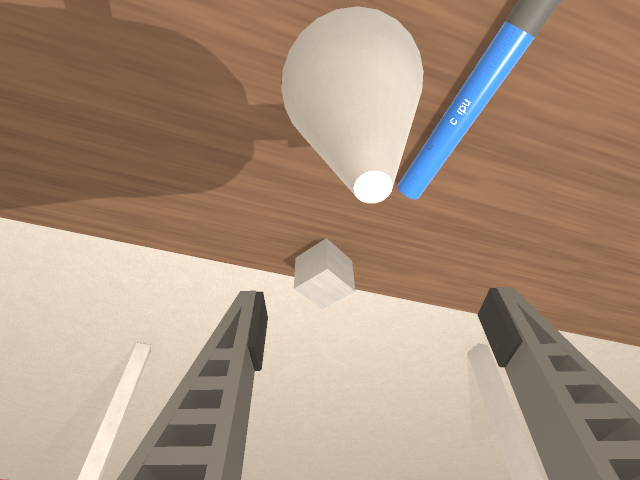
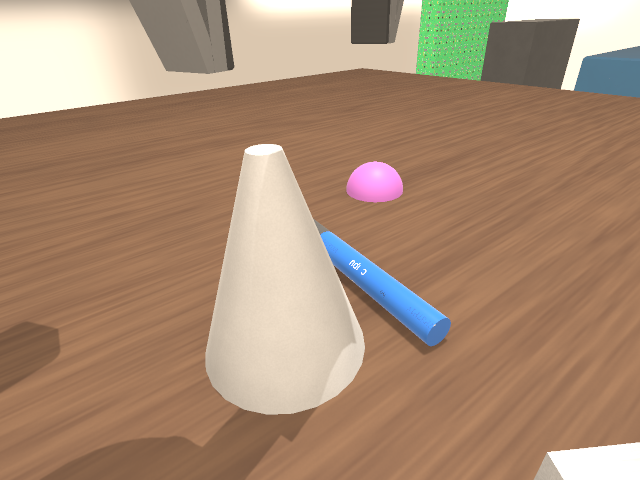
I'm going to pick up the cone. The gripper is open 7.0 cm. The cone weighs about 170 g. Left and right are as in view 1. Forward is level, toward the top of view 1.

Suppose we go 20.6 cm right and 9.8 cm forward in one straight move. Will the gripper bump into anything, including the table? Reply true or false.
false
